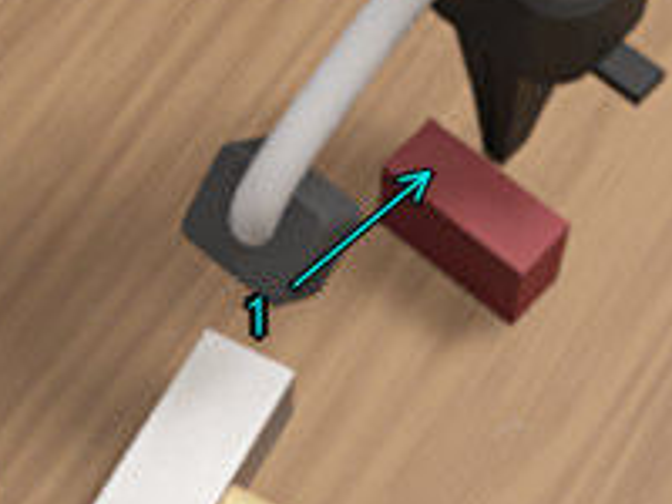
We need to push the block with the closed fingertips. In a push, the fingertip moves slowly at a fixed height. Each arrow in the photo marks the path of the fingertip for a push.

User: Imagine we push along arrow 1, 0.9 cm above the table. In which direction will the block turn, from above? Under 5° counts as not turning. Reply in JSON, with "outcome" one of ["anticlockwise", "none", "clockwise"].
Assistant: {"outcome": "clockwise"}
